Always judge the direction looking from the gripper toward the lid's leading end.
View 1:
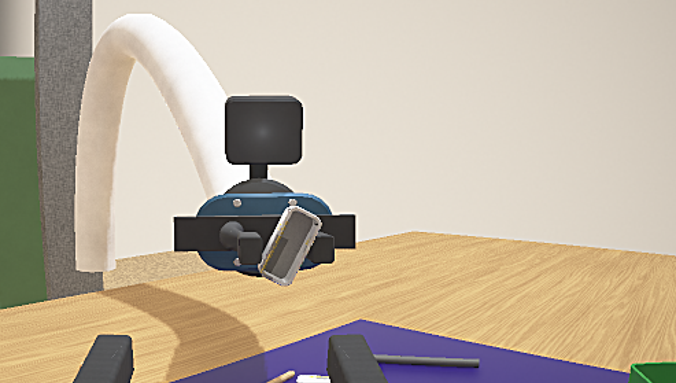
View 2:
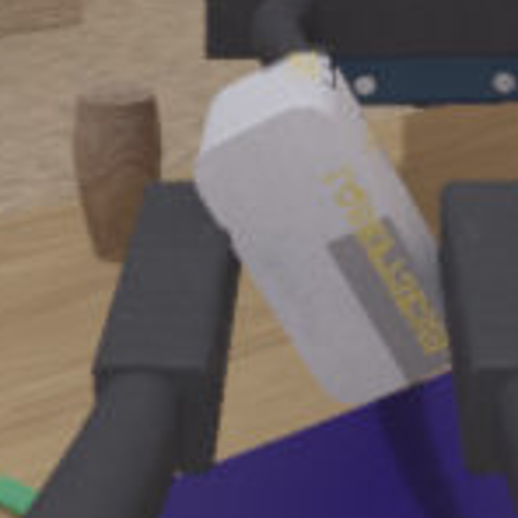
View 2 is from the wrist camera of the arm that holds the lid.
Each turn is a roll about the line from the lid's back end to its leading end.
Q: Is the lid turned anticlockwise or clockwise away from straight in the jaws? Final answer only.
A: Anticlockwise
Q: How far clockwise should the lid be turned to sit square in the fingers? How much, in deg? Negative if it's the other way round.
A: 28
